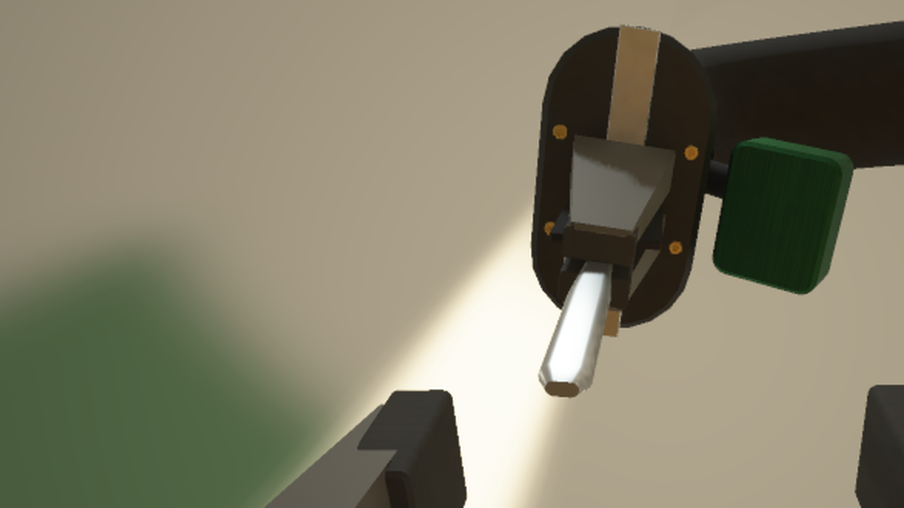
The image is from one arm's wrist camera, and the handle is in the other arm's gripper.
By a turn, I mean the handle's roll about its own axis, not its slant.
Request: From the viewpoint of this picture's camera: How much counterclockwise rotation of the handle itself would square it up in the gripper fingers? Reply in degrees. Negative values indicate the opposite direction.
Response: -4
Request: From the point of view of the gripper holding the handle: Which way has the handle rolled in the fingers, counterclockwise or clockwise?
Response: clockwise
